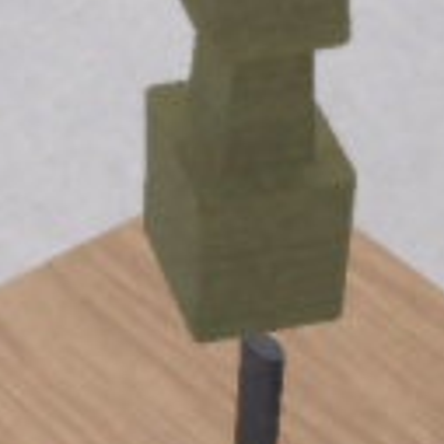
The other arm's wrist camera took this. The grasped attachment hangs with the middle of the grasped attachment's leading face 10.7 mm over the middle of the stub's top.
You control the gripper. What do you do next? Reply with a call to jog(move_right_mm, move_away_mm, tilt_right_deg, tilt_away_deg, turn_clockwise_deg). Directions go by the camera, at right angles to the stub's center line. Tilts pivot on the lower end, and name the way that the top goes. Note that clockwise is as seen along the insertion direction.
jog(2.5, 2.3, 0, 0, -24)

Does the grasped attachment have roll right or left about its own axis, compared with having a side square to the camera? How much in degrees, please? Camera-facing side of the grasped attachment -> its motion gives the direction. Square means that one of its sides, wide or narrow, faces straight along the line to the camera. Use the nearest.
Right, 20°

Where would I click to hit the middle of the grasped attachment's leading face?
[241, 273]

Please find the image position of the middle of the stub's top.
[262, 343]

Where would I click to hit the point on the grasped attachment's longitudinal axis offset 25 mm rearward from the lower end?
[254, 46]

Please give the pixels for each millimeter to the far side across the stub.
6.8

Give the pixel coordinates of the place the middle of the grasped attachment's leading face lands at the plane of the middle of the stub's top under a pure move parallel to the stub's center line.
[236, 357]

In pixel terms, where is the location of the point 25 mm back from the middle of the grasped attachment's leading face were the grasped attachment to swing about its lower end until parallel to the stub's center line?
[254, 46]
